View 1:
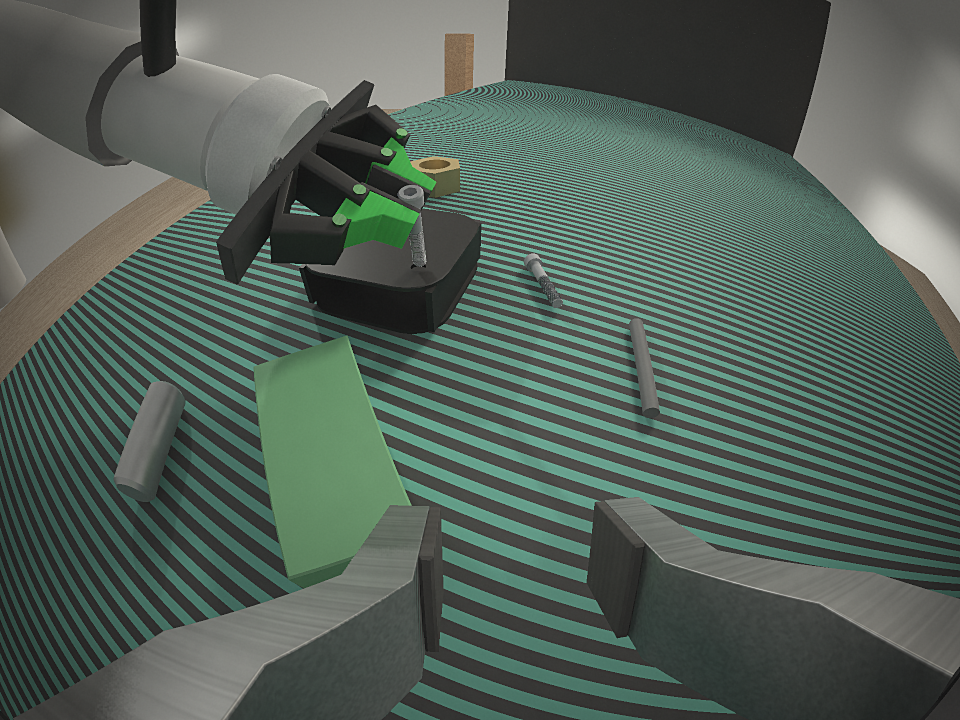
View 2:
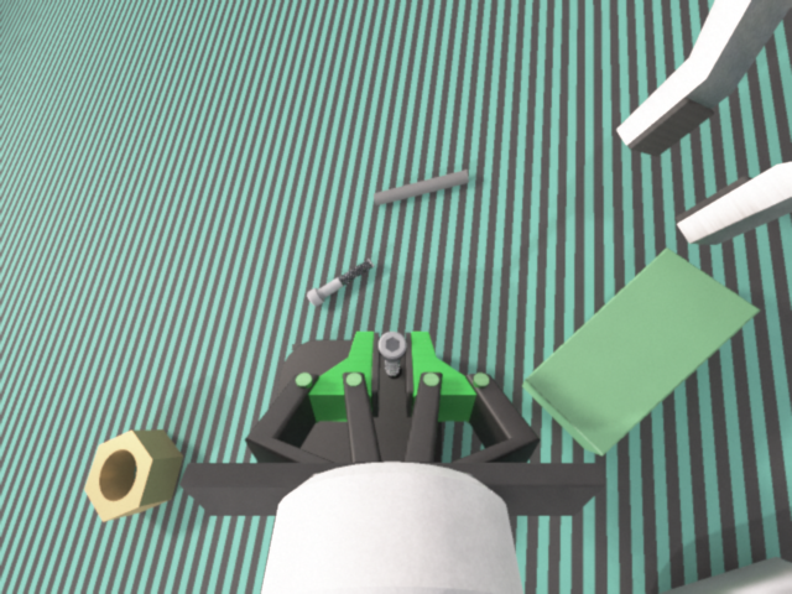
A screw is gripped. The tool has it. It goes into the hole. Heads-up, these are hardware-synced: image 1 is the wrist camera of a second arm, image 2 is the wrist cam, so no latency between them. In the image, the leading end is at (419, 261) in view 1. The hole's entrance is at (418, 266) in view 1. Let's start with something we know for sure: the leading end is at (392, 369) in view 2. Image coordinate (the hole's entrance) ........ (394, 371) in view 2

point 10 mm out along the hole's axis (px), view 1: (416, 247)
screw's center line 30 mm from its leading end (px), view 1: (412, 211)
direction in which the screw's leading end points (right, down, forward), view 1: [-0.03, 0.44, 0.90]
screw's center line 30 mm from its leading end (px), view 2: (392, 351)
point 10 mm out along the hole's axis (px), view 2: (388, 368)
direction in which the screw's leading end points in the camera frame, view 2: [0.00, 0.37, 0.93]
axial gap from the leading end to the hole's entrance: 0.0025 m
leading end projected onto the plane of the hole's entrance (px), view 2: (394, 369)
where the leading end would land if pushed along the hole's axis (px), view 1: (420, 266)

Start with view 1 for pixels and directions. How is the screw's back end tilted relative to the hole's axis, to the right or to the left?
left

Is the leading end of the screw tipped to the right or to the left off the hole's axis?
right

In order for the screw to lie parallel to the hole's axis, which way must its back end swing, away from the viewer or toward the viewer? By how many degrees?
away, 16.7°
